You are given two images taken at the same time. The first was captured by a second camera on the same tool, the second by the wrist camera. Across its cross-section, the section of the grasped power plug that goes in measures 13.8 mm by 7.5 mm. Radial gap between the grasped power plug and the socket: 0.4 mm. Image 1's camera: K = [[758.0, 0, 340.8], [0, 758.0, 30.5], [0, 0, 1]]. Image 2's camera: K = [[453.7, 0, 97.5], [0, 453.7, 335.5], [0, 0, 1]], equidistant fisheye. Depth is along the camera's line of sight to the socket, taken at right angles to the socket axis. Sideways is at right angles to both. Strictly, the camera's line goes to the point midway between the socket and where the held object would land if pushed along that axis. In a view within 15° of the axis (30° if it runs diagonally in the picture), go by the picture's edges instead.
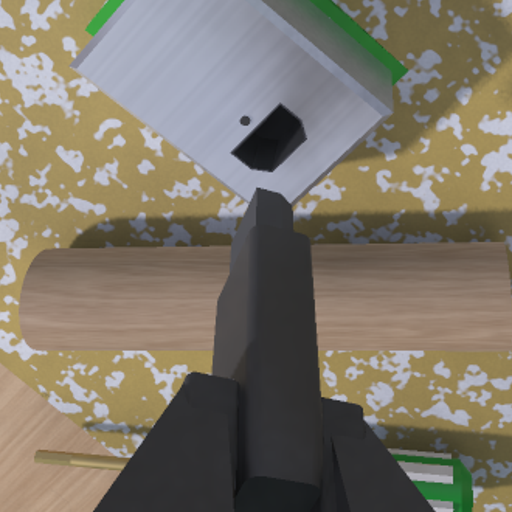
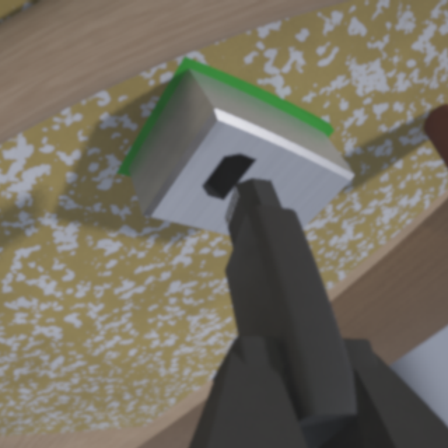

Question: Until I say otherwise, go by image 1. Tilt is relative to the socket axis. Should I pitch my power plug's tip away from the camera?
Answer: Yes.
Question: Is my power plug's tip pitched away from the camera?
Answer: No.
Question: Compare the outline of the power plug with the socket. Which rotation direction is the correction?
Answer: Clockwise
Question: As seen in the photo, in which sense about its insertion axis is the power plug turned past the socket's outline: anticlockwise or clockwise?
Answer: anticlockwise
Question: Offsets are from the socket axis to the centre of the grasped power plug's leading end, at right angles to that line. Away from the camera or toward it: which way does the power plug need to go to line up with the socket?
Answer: toward
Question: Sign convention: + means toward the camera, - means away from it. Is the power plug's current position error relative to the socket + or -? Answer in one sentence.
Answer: The error is -.
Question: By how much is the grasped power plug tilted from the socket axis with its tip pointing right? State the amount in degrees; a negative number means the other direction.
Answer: -8
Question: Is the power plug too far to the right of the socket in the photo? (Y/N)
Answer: Y
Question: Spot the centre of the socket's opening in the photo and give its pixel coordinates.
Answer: [272, 142]
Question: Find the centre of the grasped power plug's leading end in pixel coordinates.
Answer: [263, 220]
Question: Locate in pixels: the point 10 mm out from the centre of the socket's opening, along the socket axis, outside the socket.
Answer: [265, 169]
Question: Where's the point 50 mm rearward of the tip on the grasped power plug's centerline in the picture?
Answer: [260, 500]
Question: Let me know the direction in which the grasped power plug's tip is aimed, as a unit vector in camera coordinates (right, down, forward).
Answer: [-0.08, -0.46, 0.88]
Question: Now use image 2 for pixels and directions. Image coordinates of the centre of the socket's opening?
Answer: [226, 175]
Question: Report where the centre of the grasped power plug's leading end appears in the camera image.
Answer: [245, 202]
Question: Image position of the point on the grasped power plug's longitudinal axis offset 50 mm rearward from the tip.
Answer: [303, 420]
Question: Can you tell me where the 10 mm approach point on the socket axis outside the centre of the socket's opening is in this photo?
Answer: [240, 203]
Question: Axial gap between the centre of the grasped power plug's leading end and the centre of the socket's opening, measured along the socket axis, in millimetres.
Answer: 16 mm
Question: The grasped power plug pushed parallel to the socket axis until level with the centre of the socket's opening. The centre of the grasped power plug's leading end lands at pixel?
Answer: [222, 156]
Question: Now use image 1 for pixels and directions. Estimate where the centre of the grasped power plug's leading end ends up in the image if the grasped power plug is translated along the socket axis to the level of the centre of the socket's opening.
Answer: [274, 172]
